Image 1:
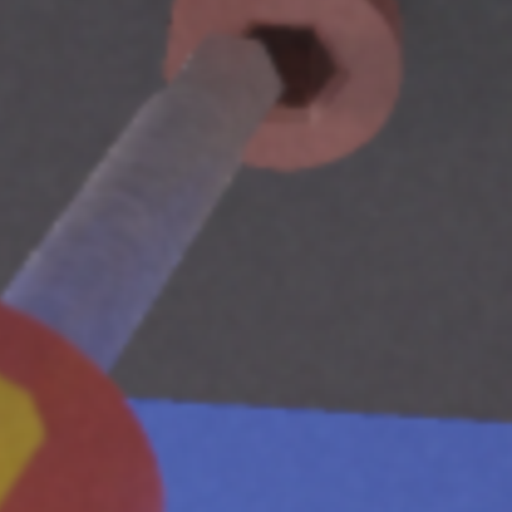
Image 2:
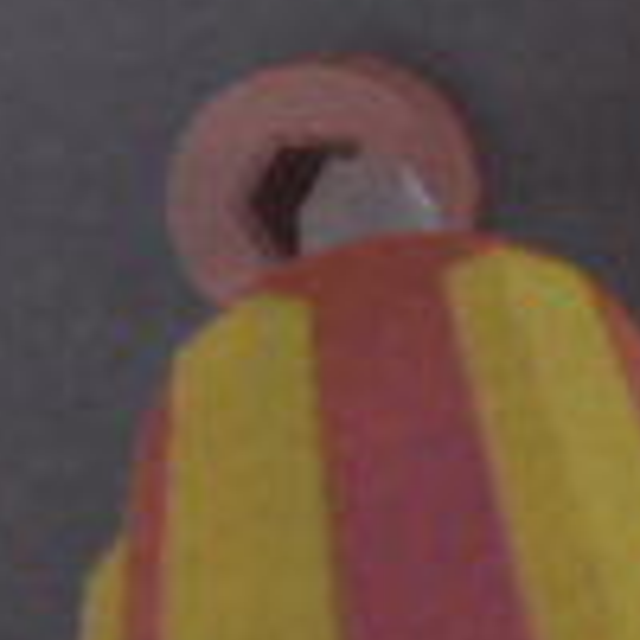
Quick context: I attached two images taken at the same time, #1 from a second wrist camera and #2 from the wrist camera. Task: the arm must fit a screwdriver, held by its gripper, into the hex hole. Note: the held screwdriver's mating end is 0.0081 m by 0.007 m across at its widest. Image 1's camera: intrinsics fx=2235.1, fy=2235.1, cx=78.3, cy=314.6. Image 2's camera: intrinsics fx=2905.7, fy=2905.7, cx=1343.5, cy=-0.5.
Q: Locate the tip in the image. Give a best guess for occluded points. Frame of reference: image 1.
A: (233, 75)
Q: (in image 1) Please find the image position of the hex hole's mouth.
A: (282, 73)
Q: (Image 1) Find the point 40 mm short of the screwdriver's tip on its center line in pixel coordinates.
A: (32, 367)
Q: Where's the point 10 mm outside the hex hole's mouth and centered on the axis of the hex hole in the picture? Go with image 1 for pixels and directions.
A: (277, 149)
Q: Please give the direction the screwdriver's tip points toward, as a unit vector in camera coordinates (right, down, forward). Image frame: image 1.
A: [0.36, -0.53, 0.77]
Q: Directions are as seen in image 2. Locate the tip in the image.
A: (367, 210)
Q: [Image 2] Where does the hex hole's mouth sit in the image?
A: (312, 205)
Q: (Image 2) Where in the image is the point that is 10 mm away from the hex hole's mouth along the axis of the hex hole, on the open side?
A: (269, 236)
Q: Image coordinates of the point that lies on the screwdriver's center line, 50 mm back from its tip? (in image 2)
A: (414, 484)
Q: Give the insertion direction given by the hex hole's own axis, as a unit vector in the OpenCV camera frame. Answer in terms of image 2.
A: [-0.10, -0.12, 0.99]
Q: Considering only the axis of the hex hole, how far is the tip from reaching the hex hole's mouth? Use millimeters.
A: 1 mm
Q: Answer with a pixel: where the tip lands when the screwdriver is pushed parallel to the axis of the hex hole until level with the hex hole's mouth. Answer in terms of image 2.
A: (371, 207)
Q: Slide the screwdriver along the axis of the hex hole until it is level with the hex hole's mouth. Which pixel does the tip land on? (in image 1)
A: (234, 67)
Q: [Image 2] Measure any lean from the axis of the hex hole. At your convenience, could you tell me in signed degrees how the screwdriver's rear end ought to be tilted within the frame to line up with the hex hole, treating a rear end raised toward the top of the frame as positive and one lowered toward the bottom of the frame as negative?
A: +5°
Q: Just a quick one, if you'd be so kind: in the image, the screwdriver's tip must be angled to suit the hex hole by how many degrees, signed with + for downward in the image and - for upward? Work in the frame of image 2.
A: +5°
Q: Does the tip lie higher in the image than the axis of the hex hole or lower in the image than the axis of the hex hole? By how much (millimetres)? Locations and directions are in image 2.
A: 0 mm
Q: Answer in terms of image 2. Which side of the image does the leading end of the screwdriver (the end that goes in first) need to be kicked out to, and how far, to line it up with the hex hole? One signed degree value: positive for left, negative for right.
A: -15°
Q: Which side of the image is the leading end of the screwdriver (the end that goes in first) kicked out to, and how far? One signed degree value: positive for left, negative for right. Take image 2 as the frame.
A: 15°
